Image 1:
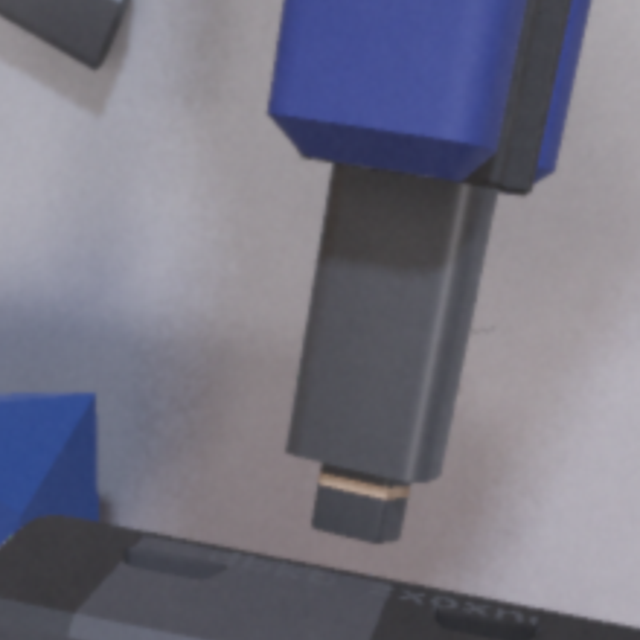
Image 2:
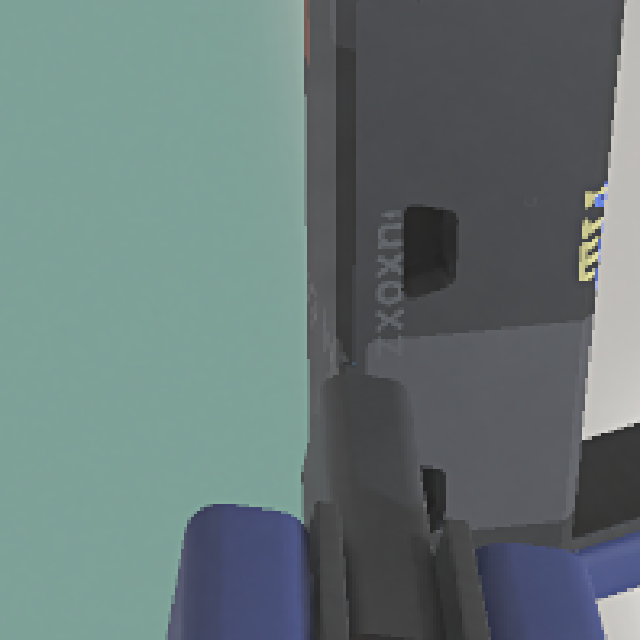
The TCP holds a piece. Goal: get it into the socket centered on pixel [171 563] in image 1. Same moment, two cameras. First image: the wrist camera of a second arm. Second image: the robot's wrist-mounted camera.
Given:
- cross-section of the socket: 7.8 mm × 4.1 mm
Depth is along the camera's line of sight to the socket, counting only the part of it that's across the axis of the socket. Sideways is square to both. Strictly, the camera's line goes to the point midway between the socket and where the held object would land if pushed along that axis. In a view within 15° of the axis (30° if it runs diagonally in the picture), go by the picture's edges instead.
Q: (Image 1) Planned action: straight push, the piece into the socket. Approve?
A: No. Swing the piece's rear end 7 degrees to the near side, pivoting on its leading end. Roll it 11 degrees counterclockwise, as seen from its rear end. Shift the piece 13 mm left and 4 mm to the near side. Then guide it straight in.
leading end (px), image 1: (350, 533)
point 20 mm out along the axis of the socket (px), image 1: (202, 274)
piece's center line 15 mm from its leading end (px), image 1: (389, 322)
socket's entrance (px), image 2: (421, 502)
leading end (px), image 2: (351, 403)
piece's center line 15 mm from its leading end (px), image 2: (361, 513)
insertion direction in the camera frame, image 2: [-0.05, -0.58, 0.81]
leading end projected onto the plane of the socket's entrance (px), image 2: (345, 387)
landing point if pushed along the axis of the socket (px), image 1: (344, 566)
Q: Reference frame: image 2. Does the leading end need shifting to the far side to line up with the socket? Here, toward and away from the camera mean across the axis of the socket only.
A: yes
